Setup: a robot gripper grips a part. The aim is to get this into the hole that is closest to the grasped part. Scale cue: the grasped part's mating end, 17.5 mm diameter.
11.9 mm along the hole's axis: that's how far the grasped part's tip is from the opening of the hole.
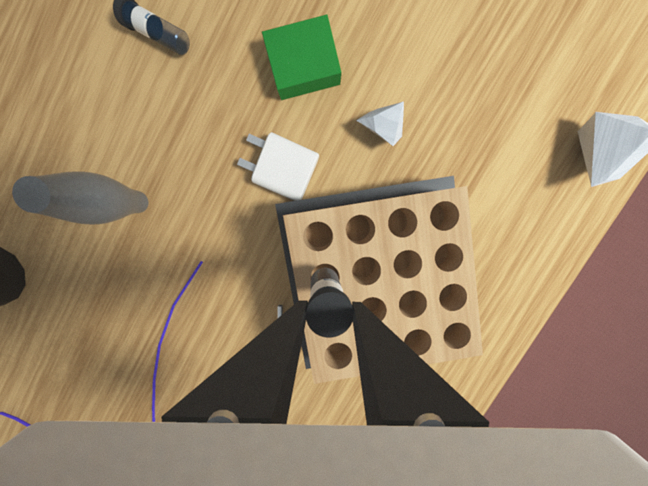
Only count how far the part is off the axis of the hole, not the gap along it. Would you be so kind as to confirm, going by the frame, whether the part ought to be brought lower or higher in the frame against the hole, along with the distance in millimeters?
Lower, 1.2 mm

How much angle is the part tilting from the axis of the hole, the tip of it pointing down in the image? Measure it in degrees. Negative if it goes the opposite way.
-2

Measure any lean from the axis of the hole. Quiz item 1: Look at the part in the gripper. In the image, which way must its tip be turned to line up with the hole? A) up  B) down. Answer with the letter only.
B
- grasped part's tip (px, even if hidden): (324, 280)
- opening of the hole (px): (325, 277)
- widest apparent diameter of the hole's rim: 29 px
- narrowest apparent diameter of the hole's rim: 28 px
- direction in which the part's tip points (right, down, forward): [-0.09, -0.16, 0.98]
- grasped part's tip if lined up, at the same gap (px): (325, 282)
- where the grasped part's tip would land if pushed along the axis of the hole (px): (324, 276)
